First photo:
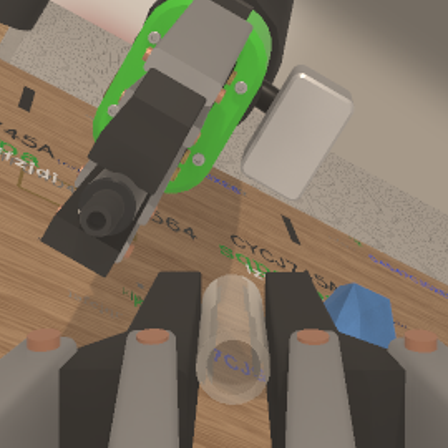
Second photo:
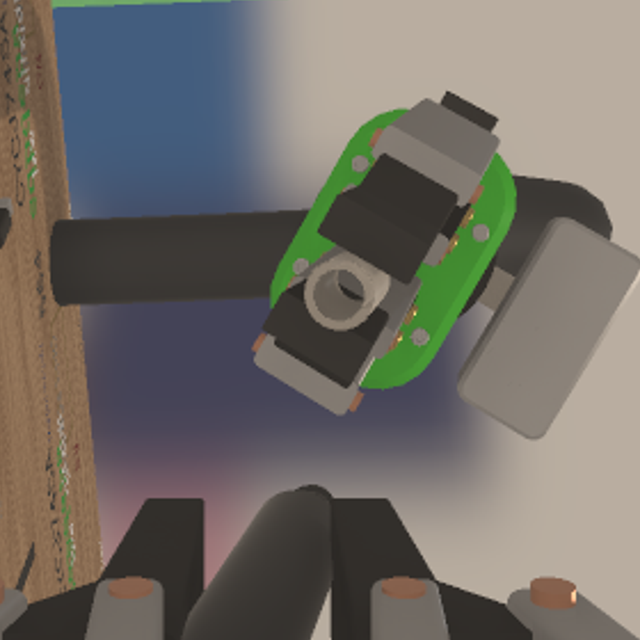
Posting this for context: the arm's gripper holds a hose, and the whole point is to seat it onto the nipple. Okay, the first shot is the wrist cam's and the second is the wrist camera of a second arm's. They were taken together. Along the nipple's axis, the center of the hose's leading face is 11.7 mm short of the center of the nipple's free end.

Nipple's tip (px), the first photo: (96, 221)
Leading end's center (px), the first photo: (232, 304)
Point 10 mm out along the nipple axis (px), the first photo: (87, 232)
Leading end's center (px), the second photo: (338, 295)
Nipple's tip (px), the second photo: (314, 505)
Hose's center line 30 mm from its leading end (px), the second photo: (358, 278)
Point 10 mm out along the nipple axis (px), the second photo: (323, 487)
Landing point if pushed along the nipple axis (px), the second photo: (329, 302)
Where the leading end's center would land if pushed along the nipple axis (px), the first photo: (231, 286)
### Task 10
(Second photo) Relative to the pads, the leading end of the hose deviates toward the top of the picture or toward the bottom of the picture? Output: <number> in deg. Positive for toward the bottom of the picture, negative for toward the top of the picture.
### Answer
+1
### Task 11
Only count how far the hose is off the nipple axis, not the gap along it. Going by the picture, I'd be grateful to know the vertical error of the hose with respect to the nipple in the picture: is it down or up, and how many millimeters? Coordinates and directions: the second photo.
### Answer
Up, 32.7 mm
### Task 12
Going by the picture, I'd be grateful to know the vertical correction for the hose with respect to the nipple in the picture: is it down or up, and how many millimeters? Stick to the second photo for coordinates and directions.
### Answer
Down, 32.7 mm
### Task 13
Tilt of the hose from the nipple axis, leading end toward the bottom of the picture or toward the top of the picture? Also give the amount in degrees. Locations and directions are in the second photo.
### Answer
0°
